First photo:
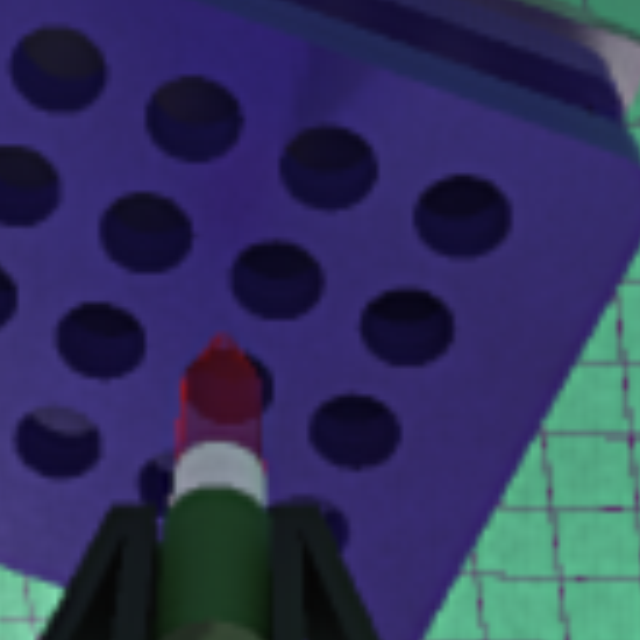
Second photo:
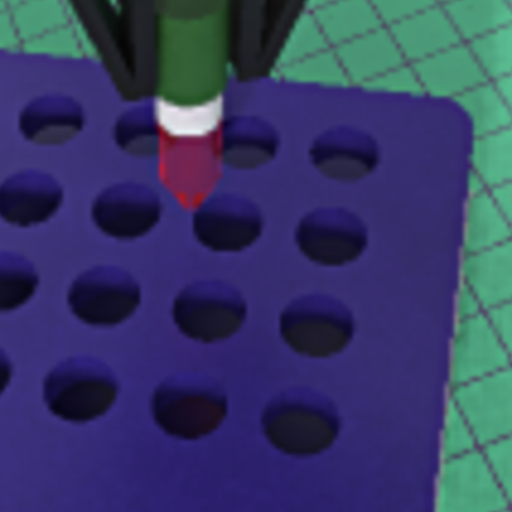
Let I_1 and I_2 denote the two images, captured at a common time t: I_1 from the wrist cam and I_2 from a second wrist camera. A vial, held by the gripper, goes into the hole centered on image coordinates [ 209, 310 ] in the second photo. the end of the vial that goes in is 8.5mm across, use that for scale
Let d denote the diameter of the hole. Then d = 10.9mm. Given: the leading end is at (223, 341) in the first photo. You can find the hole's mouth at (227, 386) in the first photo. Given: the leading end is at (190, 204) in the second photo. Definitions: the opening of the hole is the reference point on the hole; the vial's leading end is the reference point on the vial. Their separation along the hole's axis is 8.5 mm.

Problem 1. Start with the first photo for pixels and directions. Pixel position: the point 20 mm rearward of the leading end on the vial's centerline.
(219, 478)
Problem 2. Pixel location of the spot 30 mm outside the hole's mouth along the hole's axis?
(213, 599)
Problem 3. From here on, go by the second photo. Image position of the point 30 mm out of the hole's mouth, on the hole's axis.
(202, 184)
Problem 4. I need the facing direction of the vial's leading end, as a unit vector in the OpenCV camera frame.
[0.04, 0.48, 0.87]
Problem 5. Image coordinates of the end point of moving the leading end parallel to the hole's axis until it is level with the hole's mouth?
(193, 238)
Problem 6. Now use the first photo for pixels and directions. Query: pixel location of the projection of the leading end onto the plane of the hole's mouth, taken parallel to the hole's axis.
(226, 291)
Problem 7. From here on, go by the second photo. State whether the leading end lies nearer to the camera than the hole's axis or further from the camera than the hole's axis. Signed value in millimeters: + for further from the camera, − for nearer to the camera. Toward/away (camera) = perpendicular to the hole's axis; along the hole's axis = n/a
+13.1
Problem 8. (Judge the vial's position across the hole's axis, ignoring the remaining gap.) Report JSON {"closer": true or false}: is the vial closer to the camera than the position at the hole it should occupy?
{"closer": false}
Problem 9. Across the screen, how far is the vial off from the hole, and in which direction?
1.8 mm to the left
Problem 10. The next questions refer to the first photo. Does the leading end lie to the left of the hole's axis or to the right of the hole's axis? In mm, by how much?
0.9 mm left
